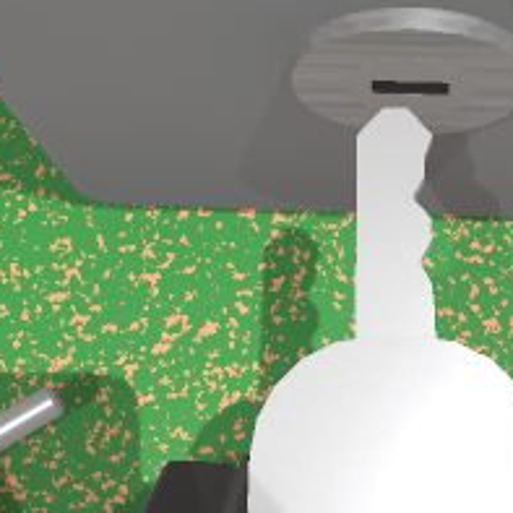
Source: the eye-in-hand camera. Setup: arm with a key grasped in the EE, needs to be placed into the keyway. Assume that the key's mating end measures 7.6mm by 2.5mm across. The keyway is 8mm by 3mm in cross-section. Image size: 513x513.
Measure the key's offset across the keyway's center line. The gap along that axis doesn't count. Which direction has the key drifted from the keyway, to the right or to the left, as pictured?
It has drifted to the left.

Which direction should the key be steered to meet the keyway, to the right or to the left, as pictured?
It should be steered to the right.

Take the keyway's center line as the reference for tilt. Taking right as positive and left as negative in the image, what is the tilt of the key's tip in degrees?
-2°

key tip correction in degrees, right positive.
2

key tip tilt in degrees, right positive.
-2
